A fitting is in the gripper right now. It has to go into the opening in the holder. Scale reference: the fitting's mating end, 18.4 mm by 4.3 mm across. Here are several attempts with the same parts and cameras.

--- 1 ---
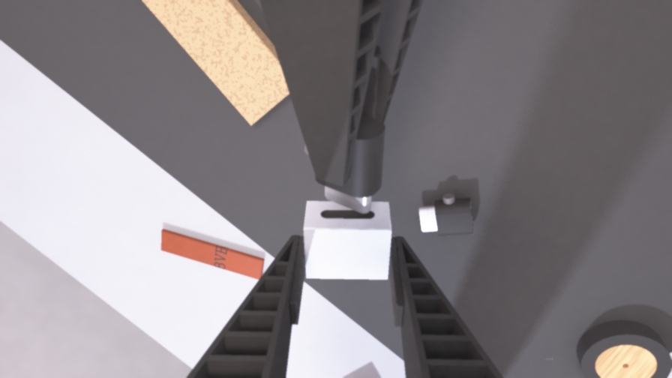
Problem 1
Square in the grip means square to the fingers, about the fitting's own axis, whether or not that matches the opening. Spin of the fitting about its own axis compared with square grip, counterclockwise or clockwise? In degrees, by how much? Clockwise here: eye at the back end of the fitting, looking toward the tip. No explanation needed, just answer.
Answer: Clockwise, 6°
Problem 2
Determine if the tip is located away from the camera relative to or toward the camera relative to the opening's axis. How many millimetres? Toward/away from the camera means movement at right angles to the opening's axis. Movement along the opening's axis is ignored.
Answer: Away, 4.0 mm
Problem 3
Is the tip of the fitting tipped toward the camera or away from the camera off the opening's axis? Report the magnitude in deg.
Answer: 0°
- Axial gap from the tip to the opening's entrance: 1.8 mm

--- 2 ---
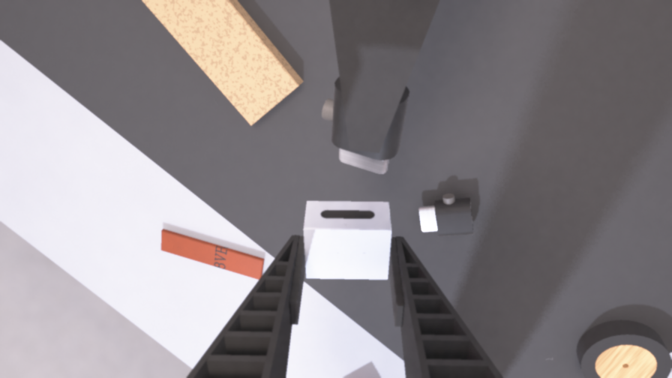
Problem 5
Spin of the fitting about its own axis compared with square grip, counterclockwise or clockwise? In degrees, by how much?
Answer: Clockwise, 17°
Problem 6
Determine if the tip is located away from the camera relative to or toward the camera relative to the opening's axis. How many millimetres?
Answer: Away, 14.4 mm
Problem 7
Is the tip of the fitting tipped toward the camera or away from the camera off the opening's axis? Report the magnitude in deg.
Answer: Away, 7°
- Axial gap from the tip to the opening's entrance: 11.2 mm

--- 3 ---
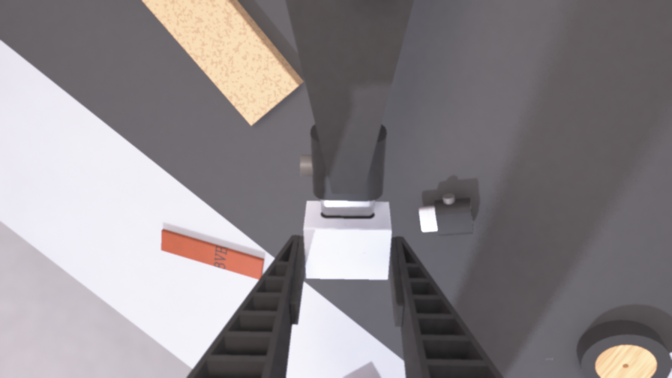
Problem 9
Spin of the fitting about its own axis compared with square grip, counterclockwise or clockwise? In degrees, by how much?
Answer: 0°
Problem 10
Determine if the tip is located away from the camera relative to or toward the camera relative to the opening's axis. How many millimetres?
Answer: 0.0 mm
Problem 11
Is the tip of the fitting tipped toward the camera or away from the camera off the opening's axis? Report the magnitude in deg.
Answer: 0°
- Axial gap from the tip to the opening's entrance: 1.2 mm

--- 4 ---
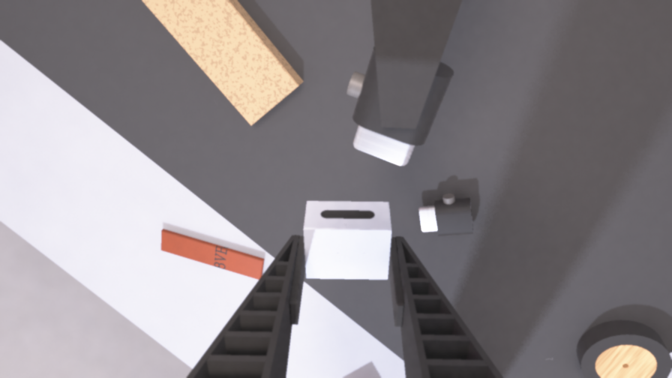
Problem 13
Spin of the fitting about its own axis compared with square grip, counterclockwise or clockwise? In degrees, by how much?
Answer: Clockwise, 14°
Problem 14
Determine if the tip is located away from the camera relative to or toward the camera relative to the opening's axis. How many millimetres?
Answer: Toward, 0.1 mm
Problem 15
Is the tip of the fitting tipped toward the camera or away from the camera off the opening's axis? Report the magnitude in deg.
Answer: Toward, 3°
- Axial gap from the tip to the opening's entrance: 24.9 mm

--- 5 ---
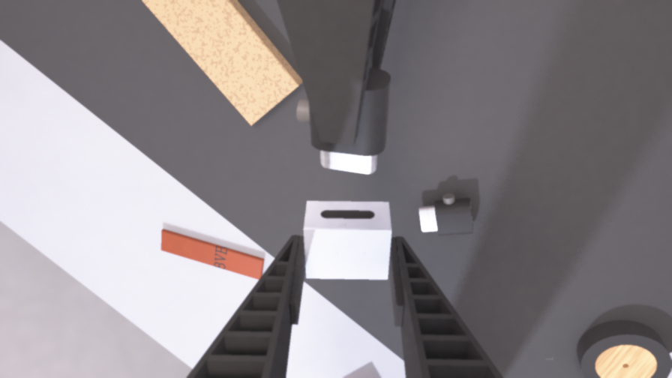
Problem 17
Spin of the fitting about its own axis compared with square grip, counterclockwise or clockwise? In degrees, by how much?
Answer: Counterclockwise, 2°
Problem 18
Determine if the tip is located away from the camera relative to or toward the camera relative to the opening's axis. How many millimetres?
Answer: 0.0 mm
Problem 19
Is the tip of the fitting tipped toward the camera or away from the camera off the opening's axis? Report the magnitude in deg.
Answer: Away, 3°
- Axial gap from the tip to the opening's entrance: 19.7 mm

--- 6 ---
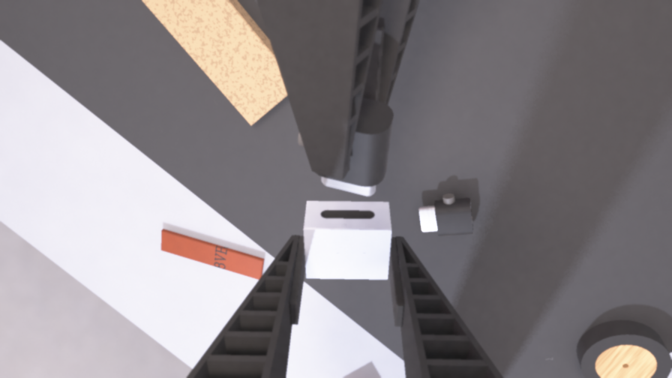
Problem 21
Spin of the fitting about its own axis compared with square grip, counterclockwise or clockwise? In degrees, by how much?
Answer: Counterclockwise, 8°
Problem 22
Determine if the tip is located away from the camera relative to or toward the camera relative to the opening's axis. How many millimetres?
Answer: Toward, 1.8 mm
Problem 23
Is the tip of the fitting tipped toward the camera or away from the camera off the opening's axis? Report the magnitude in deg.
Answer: Away, 13°
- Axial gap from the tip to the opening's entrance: 13.2 mm

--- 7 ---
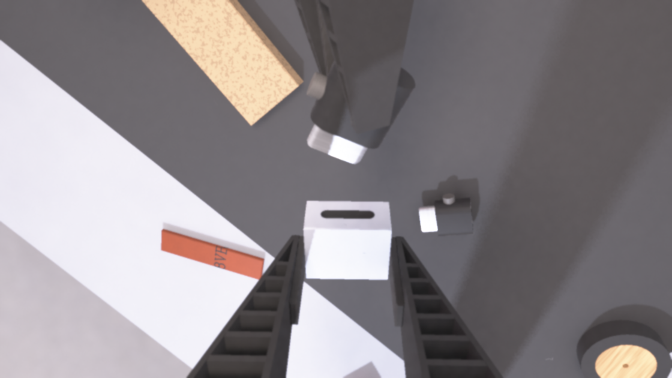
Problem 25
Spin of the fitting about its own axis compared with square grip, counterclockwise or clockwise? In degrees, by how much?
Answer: Clockwise, 17°
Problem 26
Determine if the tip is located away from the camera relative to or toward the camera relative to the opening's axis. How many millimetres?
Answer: Away, 0.4 mm
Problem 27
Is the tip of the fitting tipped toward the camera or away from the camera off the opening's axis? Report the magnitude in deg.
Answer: Away, 3°
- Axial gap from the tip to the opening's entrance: 25.2 mm

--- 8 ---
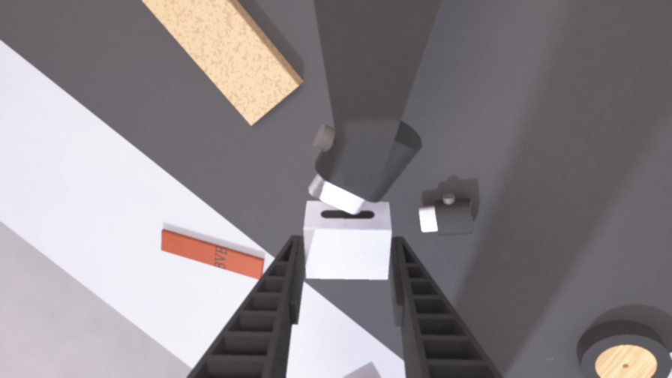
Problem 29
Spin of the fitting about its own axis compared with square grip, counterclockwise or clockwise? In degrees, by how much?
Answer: 0°
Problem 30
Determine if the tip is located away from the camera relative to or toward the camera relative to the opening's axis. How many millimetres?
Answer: Toward, 9.3 mm
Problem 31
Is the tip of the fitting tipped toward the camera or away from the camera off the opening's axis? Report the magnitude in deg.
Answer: Away, 1°
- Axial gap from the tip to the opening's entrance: 13.0 mm
